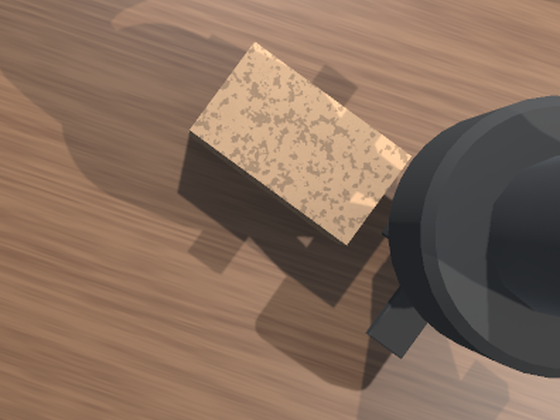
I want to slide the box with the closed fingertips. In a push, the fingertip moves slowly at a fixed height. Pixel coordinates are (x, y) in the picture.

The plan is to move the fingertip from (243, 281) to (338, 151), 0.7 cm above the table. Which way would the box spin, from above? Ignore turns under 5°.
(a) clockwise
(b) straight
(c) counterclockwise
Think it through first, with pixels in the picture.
In the picture, it goes mostly up.
The center of mass is at (296, 145).
The push's line passes right of the center of mass.
Pushing up, right of the center of mass, turns it counterclockwise.
Answer: c
